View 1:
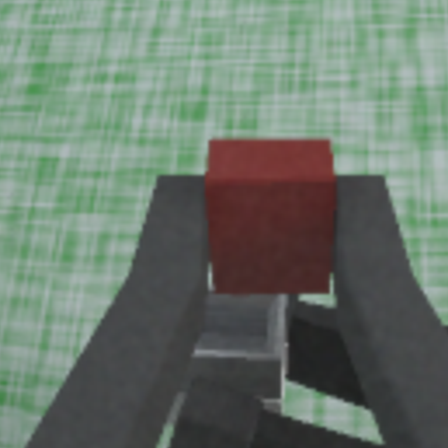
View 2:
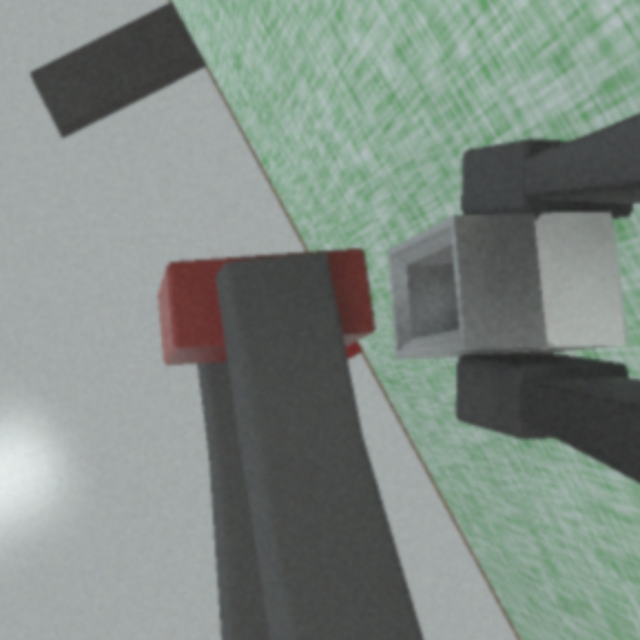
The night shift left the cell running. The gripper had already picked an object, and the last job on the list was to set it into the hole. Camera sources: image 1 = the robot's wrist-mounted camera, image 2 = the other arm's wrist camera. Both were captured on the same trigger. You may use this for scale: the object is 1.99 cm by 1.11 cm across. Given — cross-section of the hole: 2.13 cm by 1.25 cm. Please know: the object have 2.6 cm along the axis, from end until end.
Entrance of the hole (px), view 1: [212, 319]
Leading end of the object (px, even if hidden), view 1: [271, 273]
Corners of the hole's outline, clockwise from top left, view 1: [162, 293], [270, 299], [265, 346], [151, 338]
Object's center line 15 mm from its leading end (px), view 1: [270, 210]
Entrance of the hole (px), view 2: [422, 294]
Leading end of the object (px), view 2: [350, 303]
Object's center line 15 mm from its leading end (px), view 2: [243, 311]
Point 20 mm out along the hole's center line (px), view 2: [293, 297]
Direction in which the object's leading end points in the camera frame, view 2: [0.99, -0.07, 0.07]
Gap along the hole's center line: 15 mm
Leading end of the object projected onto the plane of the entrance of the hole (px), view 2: [454, 300]
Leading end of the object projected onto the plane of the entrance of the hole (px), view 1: [272, 331]

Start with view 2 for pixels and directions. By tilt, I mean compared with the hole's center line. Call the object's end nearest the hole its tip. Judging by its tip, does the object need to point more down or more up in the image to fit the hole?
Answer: down

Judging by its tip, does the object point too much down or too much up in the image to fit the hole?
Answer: up

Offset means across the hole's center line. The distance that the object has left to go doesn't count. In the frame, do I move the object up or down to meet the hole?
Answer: up

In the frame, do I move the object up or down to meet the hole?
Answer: up

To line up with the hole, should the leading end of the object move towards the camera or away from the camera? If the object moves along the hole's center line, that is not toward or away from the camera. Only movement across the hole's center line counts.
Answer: Away

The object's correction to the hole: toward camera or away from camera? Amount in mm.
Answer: Away from camera, 12 mm.

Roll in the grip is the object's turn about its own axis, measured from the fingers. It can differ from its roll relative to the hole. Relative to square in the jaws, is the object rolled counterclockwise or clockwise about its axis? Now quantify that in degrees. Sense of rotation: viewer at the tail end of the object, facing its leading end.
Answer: 0°

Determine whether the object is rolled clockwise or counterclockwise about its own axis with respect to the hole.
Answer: Counterclockwise

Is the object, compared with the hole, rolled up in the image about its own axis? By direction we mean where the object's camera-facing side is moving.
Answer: Yes

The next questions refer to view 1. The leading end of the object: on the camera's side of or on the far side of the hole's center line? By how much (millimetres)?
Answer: 4 mm to the camera's side

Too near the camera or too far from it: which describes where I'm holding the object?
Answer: Too near the camera.
